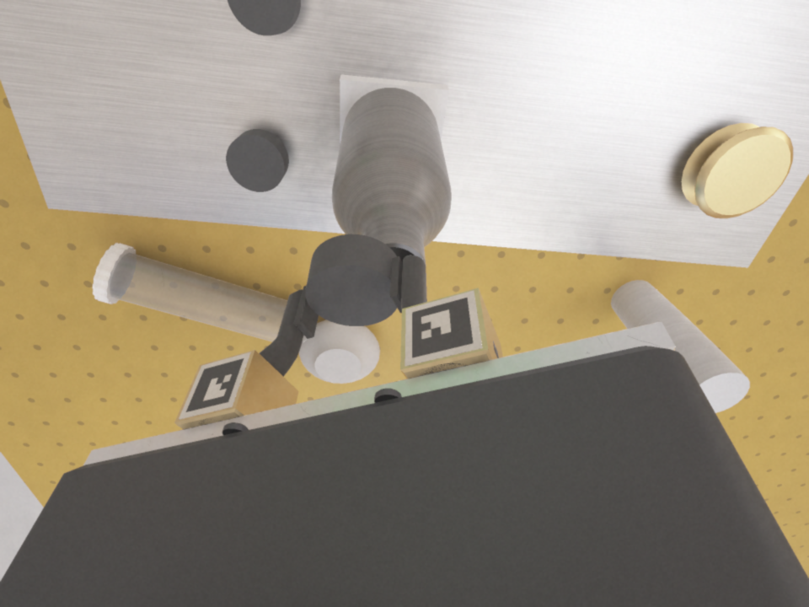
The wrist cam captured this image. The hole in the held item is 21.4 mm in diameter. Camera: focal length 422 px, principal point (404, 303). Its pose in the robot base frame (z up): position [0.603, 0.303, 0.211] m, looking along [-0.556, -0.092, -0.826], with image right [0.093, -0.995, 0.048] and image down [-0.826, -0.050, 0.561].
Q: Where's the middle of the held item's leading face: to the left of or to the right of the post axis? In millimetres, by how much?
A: 11.3 mm left
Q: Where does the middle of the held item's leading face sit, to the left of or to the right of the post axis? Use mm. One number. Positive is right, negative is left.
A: -11.3
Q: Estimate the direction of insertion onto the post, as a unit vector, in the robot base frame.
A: [0.19, 0.00, -0.98]
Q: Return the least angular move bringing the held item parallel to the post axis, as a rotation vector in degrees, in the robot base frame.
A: [1, 5, 0]
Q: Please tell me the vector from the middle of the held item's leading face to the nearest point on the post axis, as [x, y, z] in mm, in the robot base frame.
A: [-3.0, -11.4, -0.6]
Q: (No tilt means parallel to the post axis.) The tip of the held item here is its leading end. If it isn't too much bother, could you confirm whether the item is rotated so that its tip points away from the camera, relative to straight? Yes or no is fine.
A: No
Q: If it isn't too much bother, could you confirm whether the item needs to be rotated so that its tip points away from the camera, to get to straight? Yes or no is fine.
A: Yes
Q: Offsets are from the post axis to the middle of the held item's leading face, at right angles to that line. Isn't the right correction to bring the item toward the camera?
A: No
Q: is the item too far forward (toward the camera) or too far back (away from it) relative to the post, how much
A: too far forward, 3.4 mm
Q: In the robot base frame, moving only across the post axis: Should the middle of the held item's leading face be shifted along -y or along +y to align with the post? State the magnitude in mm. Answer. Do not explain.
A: 11.4 mm -y
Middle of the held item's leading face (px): (355, 267)
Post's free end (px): (393, 268)
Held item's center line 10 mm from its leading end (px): (353, 292)
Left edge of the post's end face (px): (361, 267)
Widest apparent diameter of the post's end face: 63 px
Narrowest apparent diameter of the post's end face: 48 px
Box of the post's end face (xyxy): [361, 243, 424, 291]
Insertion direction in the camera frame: [-0.03, -0.70, 0.71]
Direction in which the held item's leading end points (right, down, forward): [-0.01, -0.77, 0.64]
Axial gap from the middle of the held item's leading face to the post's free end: 3.9 mm
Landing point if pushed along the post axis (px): (356, 258)
